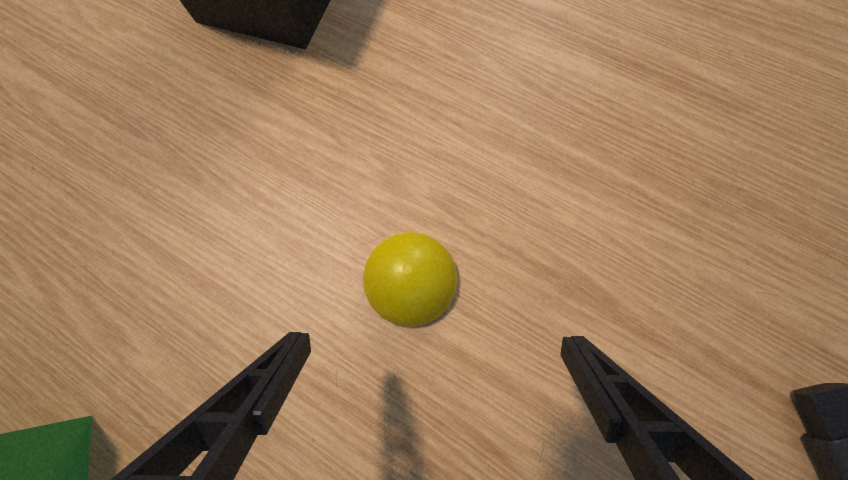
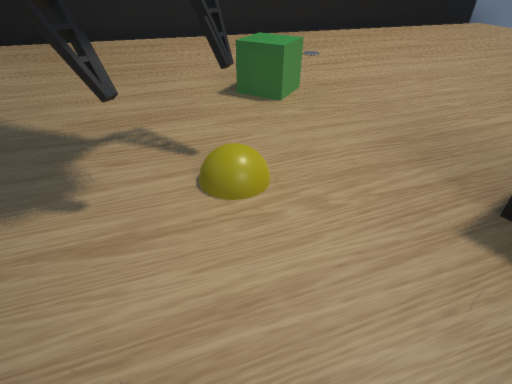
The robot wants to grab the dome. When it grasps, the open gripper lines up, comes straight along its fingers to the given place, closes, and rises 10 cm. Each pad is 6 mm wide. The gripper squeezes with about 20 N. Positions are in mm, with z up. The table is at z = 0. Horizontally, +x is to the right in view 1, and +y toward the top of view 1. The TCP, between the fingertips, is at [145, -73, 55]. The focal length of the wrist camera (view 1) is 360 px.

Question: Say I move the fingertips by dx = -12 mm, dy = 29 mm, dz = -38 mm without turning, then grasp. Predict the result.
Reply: It slips out of the fingers as they lift.

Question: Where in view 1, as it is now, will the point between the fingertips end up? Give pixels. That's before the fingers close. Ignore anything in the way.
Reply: [403, 268]

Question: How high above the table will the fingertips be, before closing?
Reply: 17 mm
